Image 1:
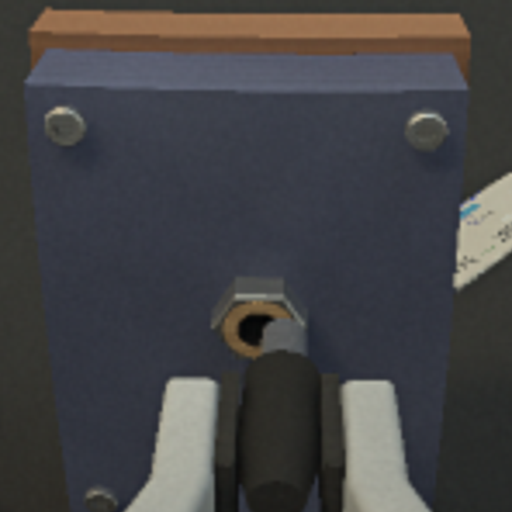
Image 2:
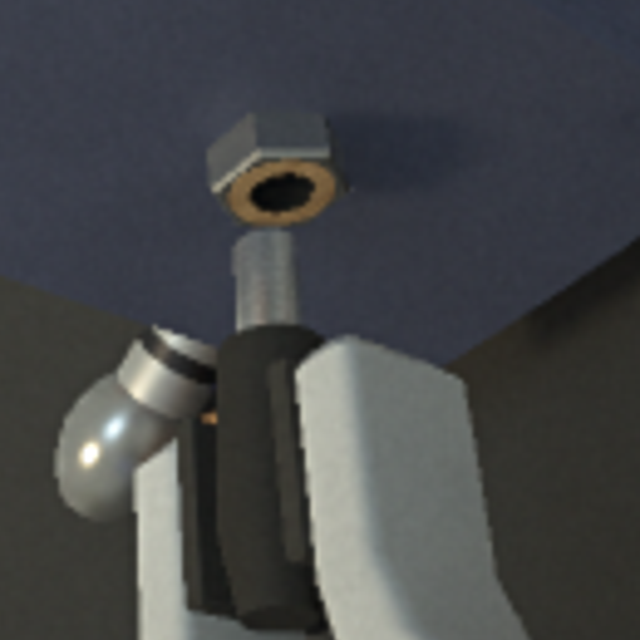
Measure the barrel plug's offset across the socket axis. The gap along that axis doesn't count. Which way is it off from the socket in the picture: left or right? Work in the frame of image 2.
Left
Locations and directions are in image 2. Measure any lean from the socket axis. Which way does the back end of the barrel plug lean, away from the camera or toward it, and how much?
Toward the camera, 2 degrees.
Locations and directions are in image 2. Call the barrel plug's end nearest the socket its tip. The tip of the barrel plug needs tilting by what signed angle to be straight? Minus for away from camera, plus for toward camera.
+2°
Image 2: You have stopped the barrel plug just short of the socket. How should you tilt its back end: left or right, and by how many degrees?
Right, 3°
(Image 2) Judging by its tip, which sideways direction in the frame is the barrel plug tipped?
Right
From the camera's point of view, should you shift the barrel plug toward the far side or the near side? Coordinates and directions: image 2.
The far side
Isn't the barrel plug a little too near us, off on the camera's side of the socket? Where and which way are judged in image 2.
Yes
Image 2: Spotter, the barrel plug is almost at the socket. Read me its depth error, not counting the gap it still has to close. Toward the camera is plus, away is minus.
+6.9 mm
